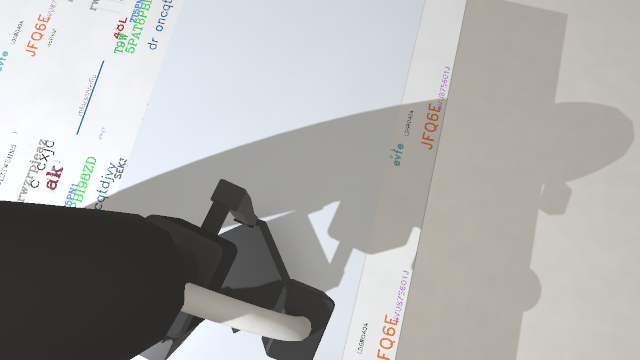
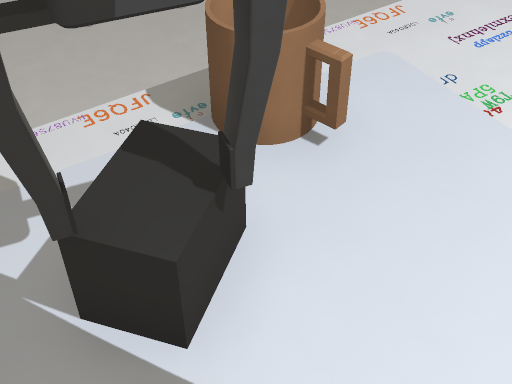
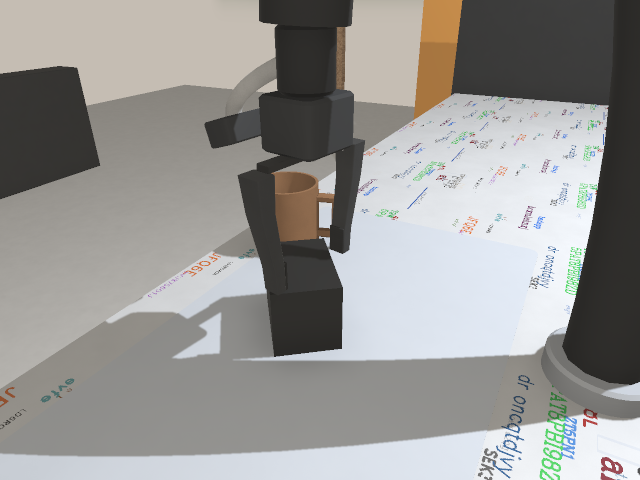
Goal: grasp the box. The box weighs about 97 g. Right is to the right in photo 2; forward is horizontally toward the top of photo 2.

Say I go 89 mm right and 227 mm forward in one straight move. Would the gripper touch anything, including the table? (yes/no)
yes
